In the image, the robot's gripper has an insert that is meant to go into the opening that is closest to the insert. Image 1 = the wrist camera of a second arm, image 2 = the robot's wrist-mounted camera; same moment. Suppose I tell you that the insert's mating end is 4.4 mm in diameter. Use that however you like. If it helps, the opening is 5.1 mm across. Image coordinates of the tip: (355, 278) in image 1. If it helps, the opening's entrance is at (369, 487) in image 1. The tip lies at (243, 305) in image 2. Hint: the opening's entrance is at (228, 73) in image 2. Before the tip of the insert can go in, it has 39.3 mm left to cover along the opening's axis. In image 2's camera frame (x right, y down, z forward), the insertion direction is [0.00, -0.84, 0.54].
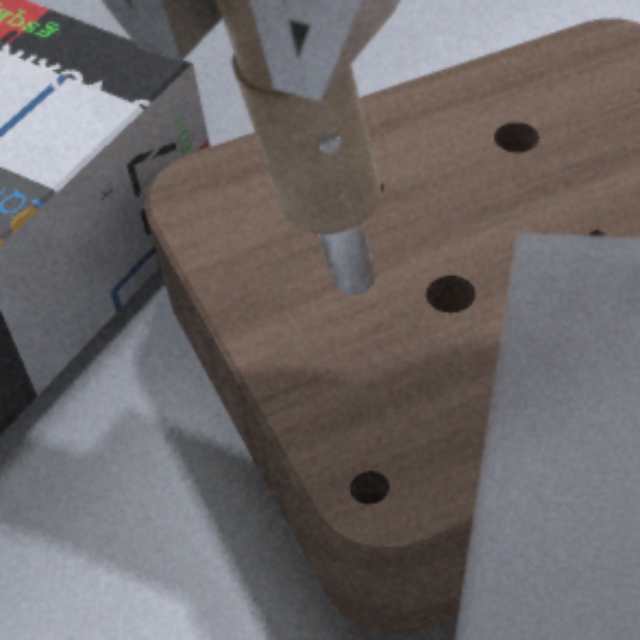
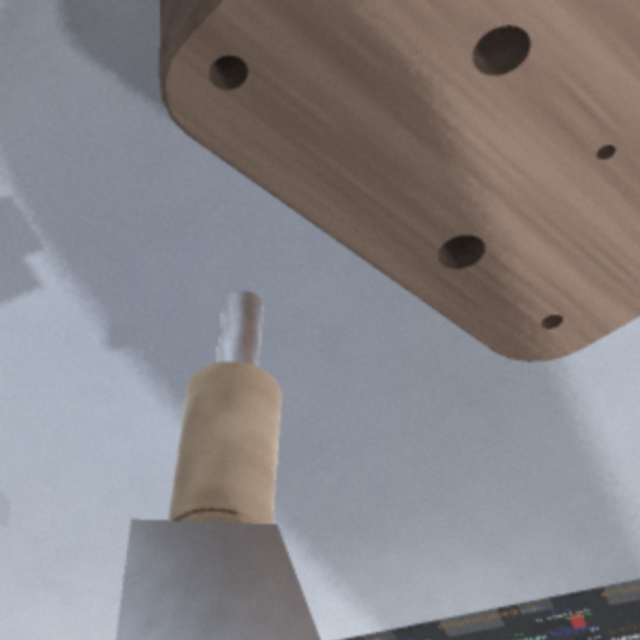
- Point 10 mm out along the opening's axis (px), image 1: (364, 441)
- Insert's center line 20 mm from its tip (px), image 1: (316, 145)
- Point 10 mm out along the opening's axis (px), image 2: (231, 123)
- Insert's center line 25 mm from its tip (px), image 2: (223, 487)
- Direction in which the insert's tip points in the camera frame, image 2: [0.12, -0.80, 0.58]
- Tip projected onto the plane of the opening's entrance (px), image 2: (230, 79)
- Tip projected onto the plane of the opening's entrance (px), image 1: (378, 487)
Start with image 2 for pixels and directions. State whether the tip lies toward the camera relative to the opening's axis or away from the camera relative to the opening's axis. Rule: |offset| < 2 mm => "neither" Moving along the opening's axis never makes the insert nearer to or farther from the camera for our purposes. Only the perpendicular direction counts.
neither
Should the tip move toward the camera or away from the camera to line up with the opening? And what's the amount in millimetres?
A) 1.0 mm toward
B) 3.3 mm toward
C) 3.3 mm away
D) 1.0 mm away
A
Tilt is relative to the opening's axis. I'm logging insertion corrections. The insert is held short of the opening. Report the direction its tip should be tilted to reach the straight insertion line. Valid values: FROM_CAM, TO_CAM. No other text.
TO_CAM
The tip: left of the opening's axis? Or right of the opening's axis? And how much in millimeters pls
Right, 0.3 mm
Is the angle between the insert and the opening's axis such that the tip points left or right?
Right
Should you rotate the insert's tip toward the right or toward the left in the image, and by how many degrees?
Toward the left, 6°
